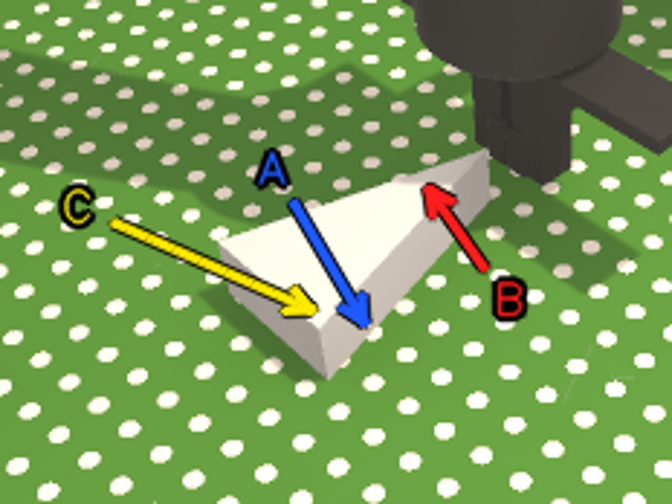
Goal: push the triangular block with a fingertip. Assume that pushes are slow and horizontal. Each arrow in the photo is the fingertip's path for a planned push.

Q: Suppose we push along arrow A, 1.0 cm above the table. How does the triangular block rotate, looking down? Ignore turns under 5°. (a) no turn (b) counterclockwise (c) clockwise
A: b
